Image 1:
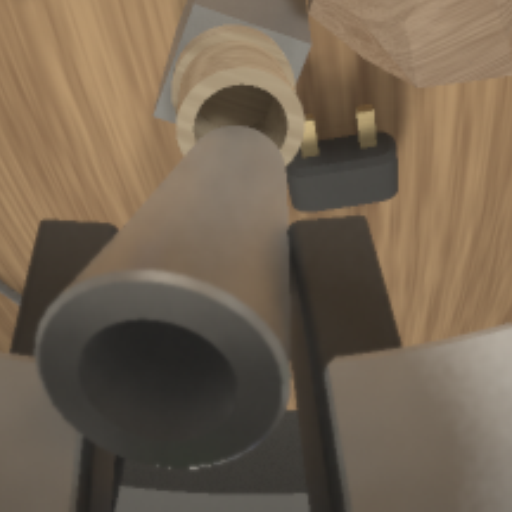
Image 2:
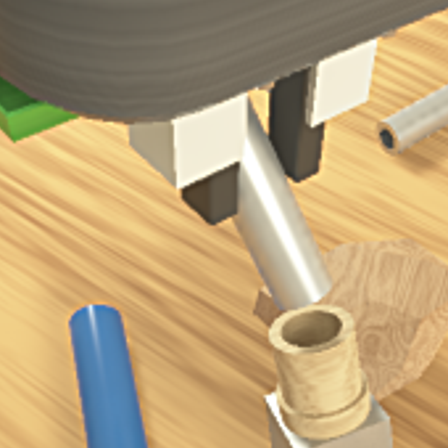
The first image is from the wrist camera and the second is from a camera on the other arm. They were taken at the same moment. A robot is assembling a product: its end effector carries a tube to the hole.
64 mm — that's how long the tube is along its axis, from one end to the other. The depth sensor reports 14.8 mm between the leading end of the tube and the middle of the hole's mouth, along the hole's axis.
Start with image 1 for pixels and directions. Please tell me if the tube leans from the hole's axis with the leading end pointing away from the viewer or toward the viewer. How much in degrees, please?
Away, 14.6 degrees

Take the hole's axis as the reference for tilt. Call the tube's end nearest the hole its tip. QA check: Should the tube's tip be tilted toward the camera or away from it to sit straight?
The tip should be tilted 14.6° toward the camera.

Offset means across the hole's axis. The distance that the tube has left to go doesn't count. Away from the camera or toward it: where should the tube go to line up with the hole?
Toward it

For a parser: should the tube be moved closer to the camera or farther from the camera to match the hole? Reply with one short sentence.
It should be moved closer to the camera.

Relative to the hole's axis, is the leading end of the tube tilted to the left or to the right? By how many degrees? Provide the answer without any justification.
Right, 6.1 degrees

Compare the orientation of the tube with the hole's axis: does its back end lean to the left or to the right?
Left

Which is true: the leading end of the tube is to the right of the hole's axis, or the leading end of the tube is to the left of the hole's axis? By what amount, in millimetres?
Left, 2 mm

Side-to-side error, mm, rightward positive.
-2 mm
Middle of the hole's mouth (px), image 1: (240, 128)
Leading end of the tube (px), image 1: (234, 174)
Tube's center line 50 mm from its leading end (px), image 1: (189, 299)
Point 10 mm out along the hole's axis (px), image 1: (244, 149)
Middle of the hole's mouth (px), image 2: (311, 328)
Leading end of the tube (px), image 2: (304, 292)
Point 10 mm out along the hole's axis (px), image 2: (306, 300)
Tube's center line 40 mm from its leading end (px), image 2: (242, 164)
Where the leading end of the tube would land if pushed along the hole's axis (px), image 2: (312, 334)
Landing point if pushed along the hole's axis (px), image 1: (230, 141)
